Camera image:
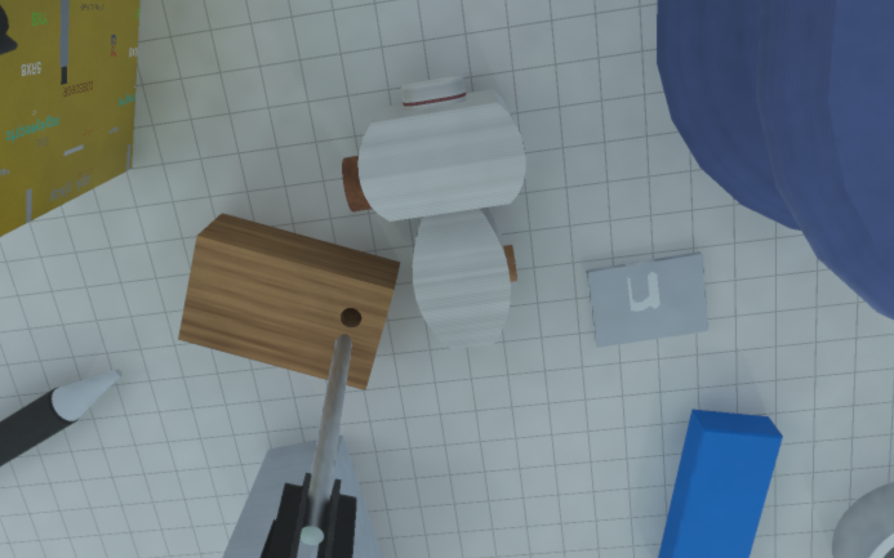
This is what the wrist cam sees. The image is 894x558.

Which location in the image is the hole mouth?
(350, 317)

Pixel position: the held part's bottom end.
(344, 337)

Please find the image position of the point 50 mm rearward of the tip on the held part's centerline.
(324, 459)

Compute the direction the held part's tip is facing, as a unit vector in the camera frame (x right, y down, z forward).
[0.01, -0.41, 0.91]

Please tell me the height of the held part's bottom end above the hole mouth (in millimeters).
2.2 mm

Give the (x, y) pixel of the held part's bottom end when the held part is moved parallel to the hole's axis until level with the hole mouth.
(345, 334)

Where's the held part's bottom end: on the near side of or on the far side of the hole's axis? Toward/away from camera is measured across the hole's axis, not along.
far side

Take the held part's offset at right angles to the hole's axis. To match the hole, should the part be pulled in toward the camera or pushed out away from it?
Pulled in

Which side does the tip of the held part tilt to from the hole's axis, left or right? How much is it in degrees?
left, 5 degrees

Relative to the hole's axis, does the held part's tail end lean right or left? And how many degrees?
right, 5 degrees

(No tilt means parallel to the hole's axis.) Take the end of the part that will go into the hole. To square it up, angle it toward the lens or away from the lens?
Away from the lens

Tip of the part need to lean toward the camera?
No
